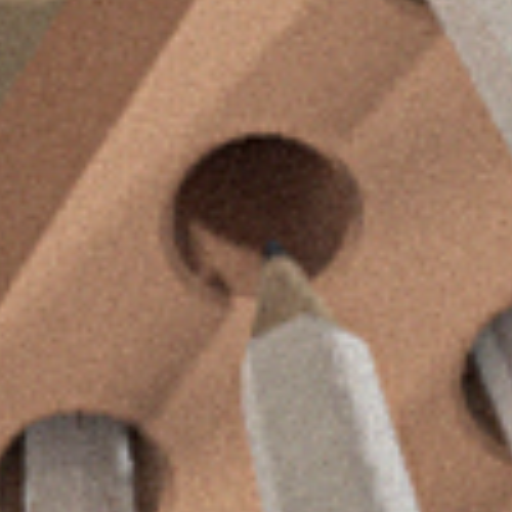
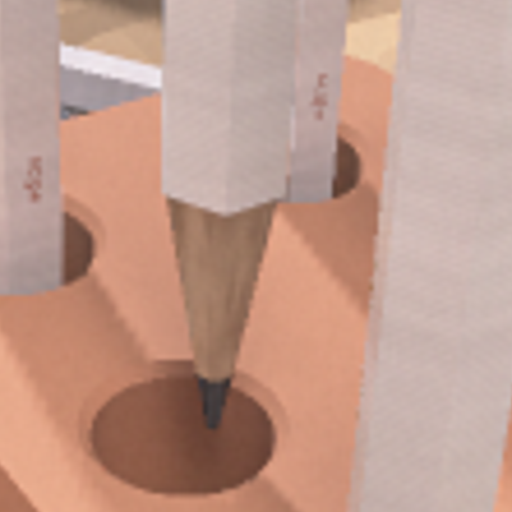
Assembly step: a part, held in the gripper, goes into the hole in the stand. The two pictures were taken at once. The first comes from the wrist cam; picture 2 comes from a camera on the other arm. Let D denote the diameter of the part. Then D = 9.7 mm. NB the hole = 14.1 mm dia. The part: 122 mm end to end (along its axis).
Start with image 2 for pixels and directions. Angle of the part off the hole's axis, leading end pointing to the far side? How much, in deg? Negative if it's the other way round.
0
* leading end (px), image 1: [271, 245]
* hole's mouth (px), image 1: [261, 221]
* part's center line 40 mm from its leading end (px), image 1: [334, 497]
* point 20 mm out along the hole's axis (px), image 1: [290, 332]
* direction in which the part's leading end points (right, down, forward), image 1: [-0.05, -0.38, 0.92]
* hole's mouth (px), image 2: [184, 424]
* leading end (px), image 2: [212, 425]
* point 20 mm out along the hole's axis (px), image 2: [191, 206]
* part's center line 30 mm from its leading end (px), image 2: [226, 83]
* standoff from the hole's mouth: 0.1 mm
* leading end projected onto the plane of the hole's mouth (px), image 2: [212, 427]
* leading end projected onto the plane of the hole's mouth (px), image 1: [271, 245]
